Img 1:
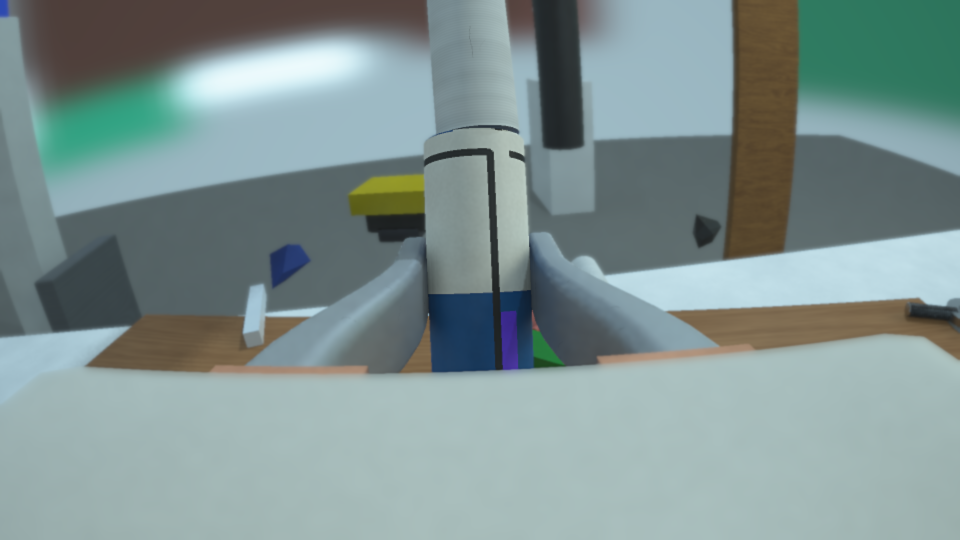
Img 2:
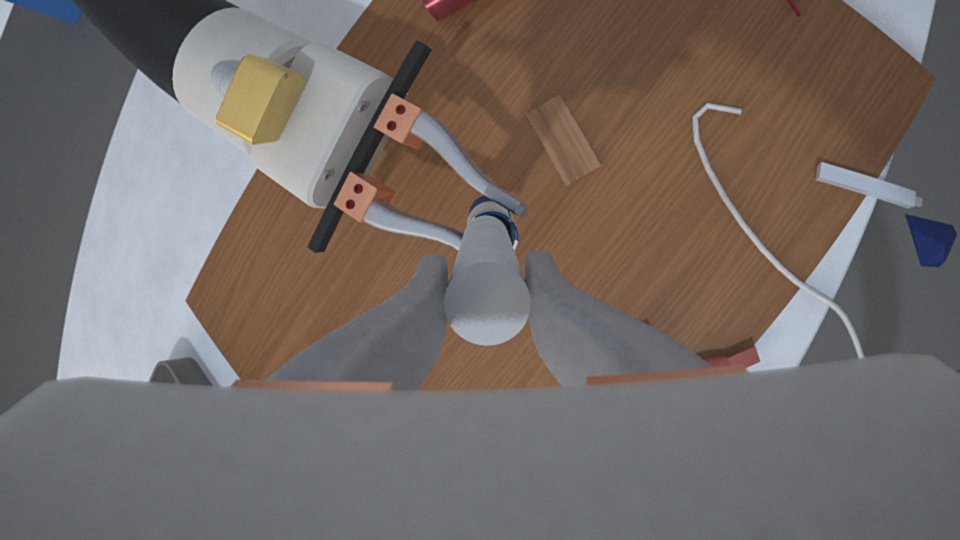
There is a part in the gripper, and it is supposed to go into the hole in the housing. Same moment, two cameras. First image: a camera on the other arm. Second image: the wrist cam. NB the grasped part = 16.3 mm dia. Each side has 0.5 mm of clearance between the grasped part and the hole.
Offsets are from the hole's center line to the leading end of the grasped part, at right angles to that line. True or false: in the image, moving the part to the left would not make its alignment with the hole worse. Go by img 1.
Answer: True

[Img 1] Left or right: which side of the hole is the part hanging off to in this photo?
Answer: right

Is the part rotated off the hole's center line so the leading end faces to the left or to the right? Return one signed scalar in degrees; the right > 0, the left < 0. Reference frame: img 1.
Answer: 2.6

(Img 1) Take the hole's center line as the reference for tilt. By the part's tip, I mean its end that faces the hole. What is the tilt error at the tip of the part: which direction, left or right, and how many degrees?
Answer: Right, 2.6°

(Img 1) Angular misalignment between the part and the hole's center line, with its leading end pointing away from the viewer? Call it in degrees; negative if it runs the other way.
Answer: 1.7
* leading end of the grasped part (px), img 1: (478, 136)
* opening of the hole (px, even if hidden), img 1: (473, 141)
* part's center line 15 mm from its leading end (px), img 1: (471, 65)
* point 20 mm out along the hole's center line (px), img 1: (469, 51)
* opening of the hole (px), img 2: (491, 237)
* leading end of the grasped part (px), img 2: (485, 237)
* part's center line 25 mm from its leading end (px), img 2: (486, 248)
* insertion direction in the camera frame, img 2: [0.01, -0.25, 0.97]
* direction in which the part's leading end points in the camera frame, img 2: [0.01, -0.19, 0.98]
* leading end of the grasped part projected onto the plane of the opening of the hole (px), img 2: (485, 237)
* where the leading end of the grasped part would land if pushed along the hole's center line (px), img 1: (478, 139)
